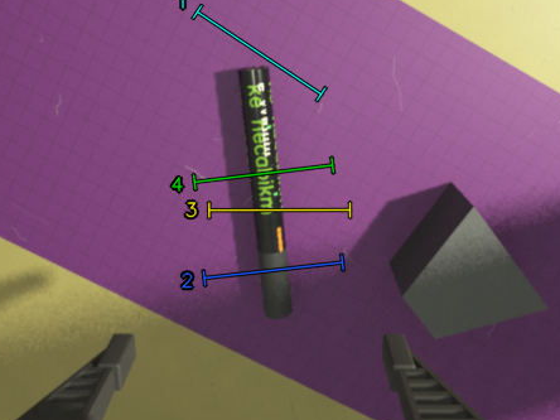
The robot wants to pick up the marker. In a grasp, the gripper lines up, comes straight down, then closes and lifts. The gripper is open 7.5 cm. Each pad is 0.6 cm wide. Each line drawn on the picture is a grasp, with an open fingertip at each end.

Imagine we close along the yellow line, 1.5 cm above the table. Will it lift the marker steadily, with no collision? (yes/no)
no
